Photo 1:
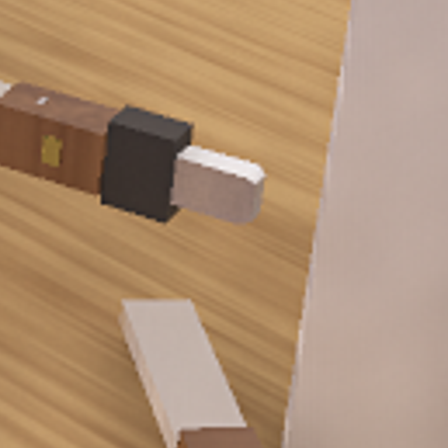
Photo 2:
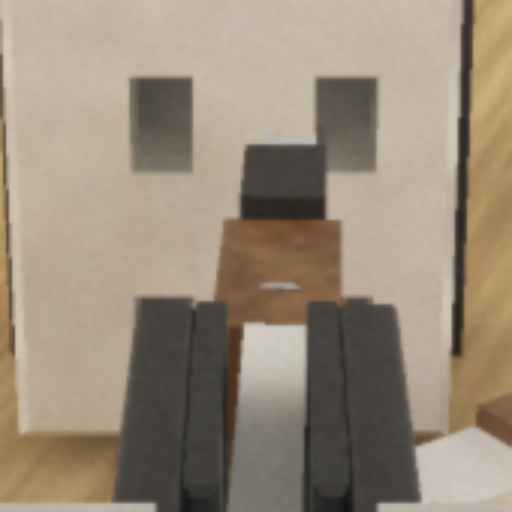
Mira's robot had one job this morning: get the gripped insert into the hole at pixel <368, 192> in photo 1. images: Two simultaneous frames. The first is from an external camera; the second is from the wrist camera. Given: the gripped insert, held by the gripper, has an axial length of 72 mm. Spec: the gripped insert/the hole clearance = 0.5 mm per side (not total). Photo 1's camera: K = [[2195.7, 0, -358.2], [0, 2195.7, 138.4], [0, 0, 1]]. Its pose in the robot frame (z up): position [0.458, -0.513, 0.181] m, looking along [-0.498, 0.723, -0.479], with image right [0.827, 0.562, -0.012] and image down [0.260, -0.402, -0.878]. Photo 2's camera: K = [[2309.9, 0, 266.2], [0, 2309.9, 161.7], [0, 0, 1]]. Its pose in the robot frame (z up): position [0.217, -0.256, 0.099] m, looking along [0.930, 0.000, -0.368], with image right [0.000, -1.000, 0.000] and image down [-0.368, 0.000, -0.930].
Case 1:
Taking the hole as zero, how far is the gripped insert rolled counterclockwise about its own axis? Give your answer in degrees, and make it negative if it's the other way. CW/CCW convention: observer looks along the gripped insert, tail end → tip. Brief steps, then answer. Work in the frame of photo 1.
Across its tip, its midline runs from (255, 216) to (261, 178)
Matched to the hole, that would run from (255, 216) to (261, 178)
So it's rolled about 0°
So: 0
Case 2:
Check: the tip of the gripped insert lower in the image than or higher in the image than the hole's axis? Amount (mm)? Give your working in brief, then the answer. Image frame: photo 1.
Tip at (258, 198), hole at (368, 192)
Gap along the axis ≈ 11.6 mm
Pushed straight in, it lands at (343, 222)
Its miss has a component of 34.8 px down in the image
Scale that way ≈ 7.53 px/mm
Offset = 34.8 / 7.53 = 4.6 mm
So: 4.6 mm lower
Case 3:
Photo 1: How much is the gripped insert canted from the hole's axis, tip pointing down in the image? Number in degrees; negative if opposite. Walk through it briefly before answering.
Tip at (258, 198)
30 mm back along its center line: (55, 136)
If it were straight, that would be at (52, 139)
The difference has a component of 3.6 px up in the image
At about 7.11 px/mm, that's 3.6 / 7.11 = 0.5 mm
Its tail end leans asin(0.5 / 30) = 1° that way, so its tip points down in the image
So: 1
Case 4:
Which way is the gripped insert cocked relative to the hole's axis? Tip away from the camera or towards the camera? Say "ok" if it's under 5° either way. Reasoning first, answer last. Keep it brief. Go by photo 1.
Tip at (258, 198)
30 mm back along its center line: (55, 136)
If it were straight, that would be at (52, 139)
The difference has a component of 1.9 px away from the camera
At about 2.43 px/mm, that's 1.9 / 2.43 = 0.8 mm
Its tail end leans asin(0.8 / 30) = 2° that way, so its tip points towards the camera
So: ok
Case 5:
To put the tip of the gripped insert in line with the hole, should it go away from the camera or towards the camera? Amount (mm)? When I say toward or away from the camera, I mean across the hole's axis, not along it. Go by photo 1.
9.3 mm away
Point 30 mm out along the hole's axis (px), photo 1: (158, 135)
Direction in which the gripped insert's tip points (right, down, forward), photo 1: [0.81, 0.27, -0.52]
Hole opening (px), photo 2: (161, 125)
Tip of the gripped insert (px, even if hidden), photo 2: (289, 171)
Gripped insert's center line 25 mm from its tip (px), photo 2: (281, 309)
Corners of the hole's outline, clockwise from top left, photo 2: (128, 77), (192, 77), (193, 173), (130, 173)
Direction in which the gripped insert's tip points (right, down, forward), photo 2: [0.03, -0.37, 0.93]
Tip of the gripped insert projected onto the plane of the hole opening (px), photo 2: (288, 118)
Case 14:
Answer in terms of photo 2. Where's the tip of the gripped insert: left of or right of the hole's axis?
Right
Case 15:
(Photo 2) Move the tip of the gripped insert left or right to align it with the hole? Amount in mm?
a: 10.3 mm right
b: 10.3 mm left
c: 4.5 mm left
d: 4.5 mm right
b
